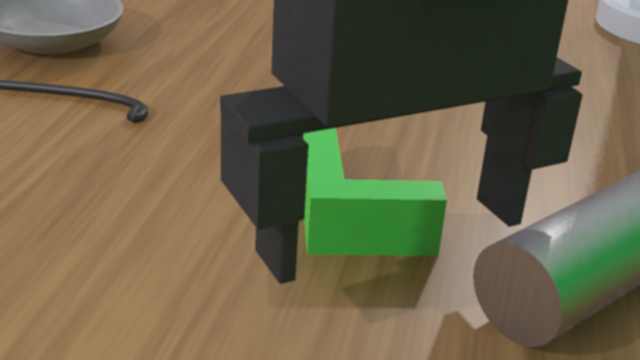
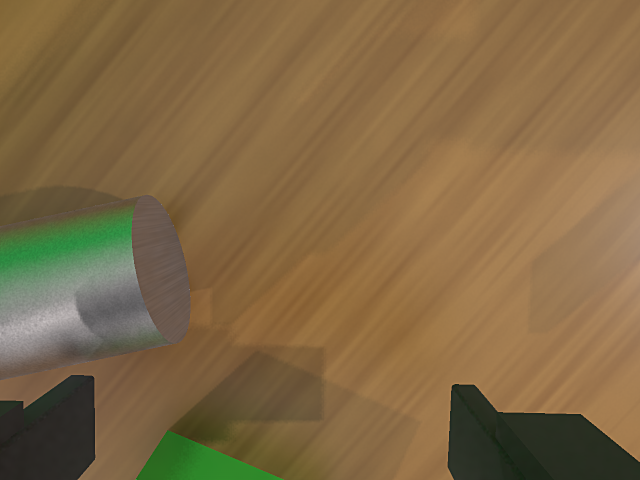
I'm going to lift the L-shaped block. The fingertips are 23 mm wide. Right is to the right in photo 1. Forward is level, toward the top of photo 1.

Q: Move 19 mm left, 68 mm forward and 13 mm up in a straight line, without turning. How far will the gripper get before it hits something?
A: All the way
